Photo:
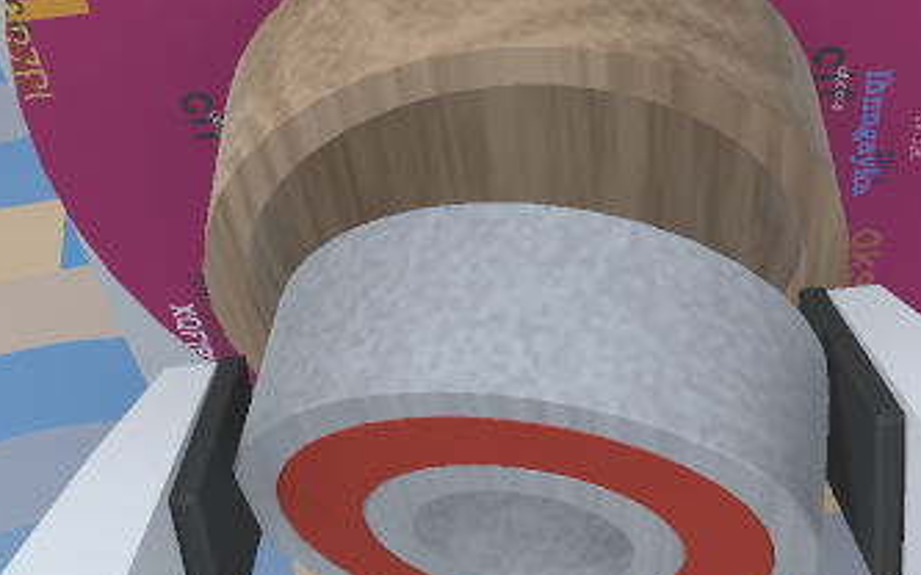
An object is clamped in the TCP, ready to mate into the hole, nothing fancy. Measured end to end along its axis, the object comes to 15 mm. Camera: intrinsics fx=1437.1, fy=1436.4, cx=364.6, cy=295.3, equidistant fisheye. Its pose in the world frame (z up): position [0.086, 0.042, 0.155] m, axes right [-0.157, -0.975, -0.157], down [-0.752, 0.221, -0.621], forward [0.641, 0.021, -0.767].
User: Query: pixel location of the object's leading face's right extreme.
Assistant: (826, 405)
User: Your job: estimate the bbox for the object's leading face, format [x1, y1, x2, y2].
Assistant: [279, 202, 830, 500]
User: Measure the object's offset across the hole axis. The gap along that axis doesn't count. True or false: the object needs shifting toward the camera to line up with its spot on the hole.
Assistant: True
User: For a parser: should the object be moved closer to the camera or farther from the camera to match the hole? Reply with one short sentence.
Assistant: It should be moved closer to the camera.
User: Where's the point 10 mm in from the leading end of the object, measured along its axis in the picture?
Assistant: (532, 484)
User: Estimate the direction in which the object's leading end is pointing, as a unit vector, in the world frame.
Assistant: [0.93, -0.37, 0.07]
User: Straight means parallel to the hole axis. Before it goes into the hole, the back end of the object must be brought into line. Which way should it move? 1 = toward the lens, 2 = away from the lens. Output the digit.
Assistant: 1
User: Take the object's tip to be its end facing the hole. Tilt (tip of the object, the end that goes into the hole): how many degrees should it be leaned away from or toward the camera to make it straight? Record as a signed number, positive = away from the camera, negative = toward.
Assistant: 5°
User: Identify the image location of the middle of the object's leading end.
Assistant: (550, 375)
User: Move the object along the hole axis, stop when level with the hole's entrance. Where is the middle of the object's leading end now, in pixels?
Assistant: (548, 316)
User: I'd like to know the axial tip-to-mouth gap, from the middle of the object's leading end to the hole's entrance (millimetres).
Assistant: 6 mm
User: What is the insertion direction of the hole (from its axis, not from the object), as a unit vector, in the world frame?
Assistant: [0.98, -0.21, 0.00]
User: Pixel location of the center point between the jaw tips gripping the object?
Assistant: (529, 393)
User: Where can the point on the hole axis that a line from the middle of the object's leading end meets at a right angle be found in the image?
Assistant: (528, 349)
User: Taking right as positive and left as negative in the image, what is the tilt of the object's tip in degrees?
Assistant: 9°
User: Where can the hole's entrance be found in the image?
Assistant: (527, 290)
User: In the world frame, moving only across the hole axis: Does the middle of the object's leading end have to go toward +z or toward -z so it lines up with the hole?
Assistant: +z
